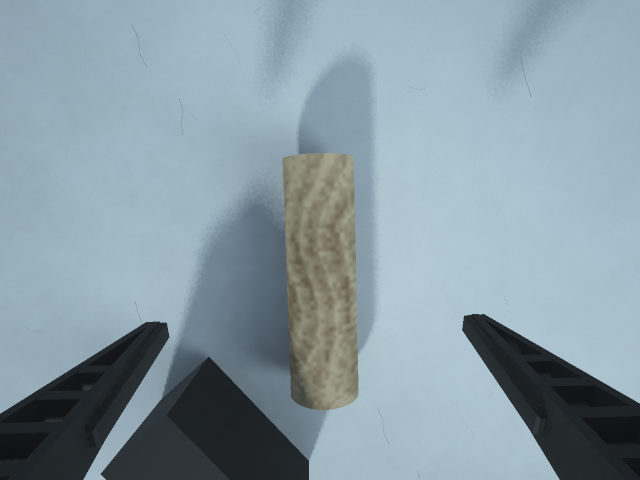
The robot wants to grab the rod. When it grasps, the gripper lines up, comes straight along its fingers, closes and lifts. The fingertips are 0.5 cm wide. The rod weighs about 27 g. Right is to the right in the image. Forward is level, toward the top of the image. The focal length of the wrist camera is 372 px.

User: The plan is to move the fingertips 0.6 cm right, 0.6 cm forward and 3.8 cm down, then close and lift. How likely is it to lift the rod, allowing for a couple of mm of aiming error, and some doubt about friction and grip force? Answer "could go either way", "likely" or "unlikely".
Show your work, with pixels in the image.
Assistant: Open fingertips: [223, 281] and [437, 277]
Their height above the table: 1.3 cm
Way in: clear.
The fingers overlap it by 1.4 cm from their tips.
Width at the pads: 2.5 cm
Once gripped, the pads press on it head-on.
Weight: about 27 g
Center of mass: [321, 278]
The pads can hold that.
Answer: likely

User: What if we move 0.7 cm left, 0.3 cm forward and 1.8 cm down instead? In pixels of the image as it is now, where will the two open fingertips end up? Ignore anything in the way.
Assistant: [167, 301] and [416, 295]
